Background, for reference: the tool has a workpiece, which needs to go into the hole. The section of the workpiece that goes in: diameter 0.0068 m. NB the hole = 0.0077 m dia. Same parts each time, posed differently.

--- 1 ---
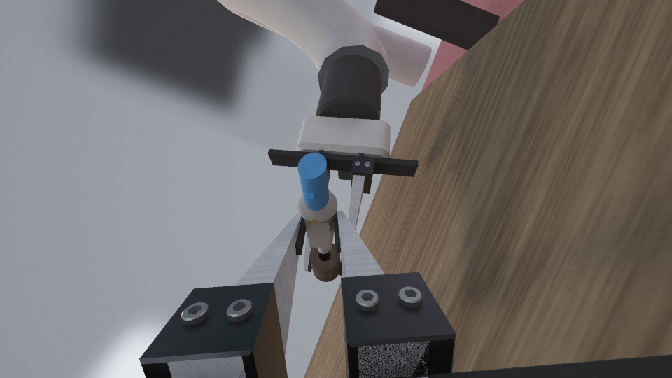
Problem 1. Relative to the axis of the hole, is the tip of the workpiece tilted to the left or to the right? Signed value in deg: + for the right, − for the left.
0

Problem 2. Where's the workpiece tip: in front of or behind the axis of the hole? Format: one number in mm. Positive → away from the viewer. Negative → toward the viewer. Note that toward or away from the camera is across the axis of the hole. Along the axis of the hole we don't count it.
0.0

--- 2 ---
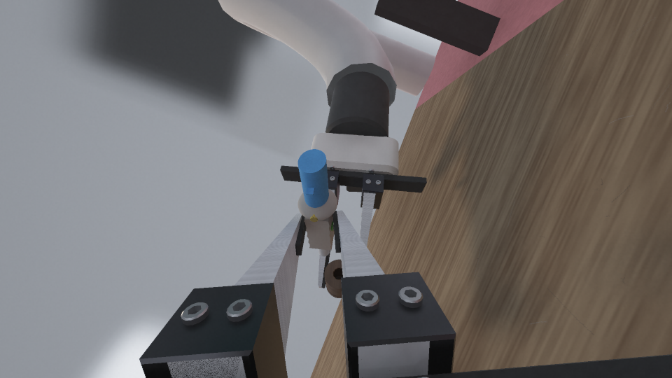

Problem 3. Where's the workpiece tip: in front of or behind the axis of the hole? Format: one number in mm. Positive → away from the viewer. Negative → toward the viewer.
6.2

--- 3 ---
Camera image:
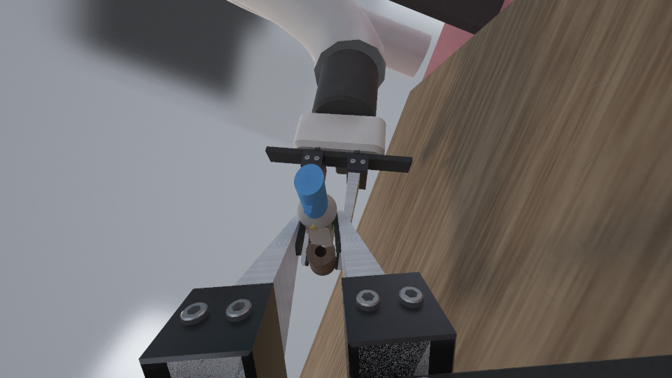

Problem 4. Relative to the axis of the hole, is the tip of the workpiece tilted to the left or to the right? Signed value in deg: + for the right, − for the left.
2
